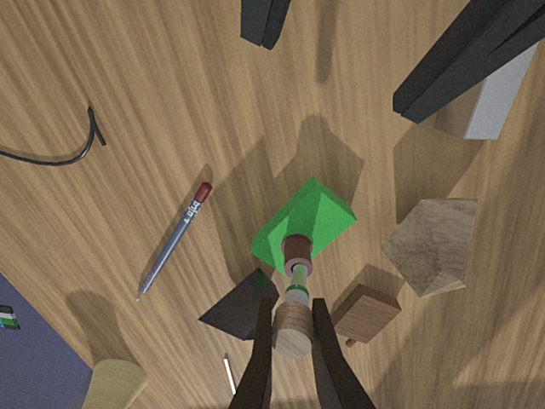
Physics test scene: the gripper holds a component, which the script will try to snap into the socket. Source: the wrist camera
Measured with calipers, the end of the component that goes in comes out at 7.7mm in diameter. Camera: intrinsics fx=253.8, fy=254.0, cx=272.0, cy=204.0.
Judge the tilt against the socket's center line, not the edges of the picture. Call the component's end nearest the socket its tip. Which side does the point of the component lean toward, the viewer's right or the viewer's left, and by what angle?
The viewer's right, 8°

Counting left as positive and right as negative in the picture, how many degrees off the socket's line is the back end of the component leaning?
8°

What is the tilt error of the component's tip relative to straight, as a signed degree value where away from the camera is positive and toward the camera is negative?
+6°

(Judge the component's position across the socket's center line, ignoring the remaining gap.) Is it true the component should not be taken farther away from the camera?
No

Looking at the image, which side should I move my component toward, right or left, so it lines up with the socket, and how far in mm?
Left, 1.0 mm
